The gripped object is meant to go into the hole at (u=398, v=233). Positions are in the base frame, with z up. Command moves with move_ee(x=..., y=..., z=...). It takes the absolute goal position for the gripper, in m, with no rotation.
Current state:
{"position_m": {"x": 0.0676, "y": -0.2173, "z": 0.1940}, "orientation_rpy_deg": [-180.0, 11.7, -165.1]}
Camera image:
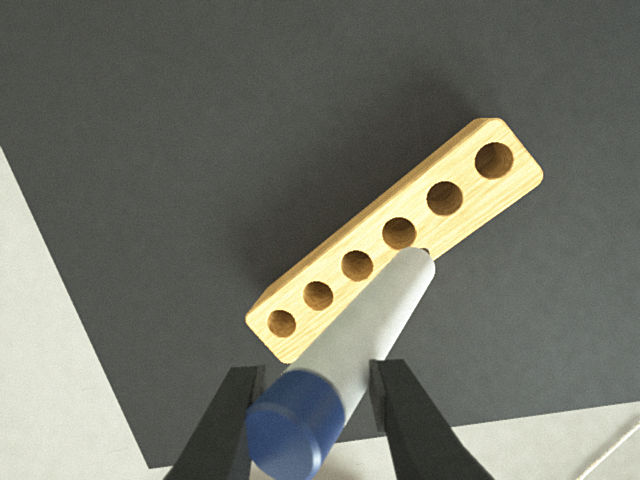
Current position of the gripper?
{"x": 0.0676, "y": -0.2173, "z": 0.1940}
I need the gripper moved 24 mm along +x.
move_ee(x=0.0916, y=-0.2173, z=0.1940)
